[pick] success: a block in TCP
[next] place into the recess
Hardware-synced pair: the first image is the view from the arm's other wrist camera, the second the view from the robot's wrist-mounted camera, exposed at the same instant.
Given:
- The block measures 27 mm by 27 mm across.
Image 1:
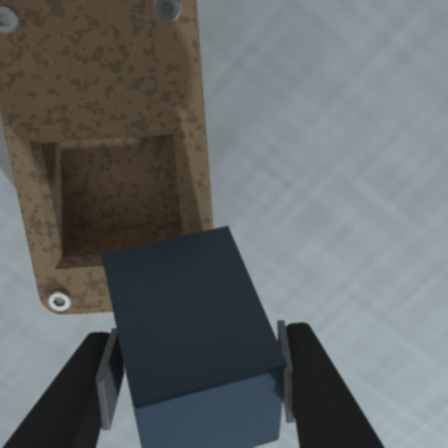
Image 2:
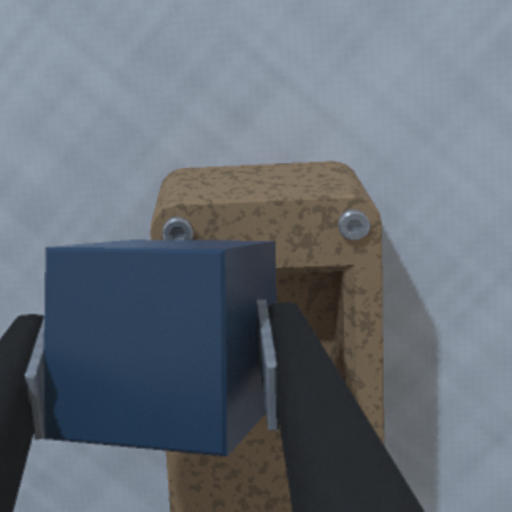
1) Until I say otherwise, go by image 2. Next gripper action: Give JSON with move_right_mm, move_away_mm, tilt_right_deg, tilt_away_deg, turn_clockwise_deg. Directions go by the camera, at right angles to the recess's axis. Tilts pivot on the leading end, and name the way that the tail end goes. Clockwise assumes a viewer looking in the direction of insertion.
{"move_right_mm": 12.2, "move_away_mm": 13.5, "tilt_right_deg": 14, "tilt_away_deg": 18, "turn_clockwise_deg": 0}
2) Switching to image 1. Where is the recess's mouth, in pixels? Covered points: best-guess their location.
(114, 202)
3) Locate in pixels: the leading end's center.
(169, 279)
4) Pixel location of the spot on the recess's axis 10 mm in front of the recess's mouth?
(108, 222)
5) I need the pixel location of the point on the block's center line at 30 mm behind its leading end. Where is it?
(205, 398)
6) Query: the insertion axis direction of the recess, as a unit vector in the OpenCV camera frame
[-0.01, -0.41, 0.91]
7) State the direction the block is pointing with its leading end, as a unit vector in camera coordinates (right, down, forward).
[-0.27, -0.64, 0.72]
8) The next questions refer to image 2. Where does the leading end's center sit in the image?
(202, 316)
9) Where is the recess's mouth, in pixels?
(269, 349)
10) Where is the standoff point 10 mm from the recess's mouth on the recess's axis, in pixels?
(272, 374)
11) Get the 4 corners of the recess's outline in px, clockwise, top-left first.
(189, 280), (344, 275), (347, 415), (197, 419)
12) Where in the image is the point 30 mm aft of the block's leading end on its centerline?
(144, 341)
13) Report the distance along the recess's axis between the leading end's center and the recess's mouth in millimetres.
13.2 mm
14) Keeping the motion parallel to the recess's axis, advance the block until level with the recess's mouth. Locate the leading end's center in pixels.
(204, 286)
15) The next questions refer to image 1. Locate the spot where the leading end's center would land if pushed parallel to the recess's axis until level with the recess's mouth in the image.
(171, 249)
